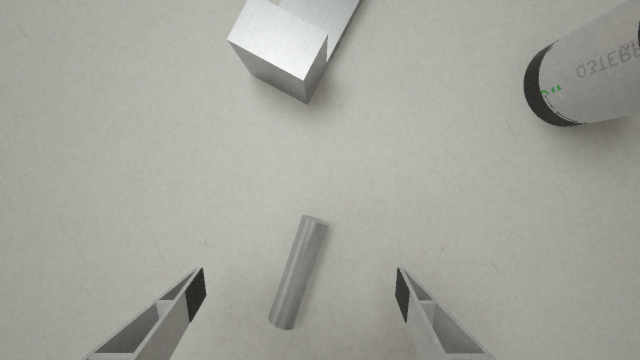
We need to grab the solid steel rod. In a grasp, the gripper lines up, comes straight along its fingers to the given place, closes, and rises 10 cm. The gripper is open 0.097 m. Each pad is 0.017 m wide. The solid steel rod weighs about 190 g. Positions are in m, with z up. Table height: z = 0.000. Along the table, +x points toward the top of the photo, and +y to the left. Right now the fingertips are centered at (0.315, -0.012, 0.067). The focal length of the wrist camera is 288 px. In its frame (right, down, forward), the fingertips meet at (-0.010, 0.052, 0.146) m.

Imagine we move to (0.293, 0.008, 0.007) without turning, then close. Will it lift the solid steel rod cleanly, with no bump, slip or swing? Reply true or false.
true
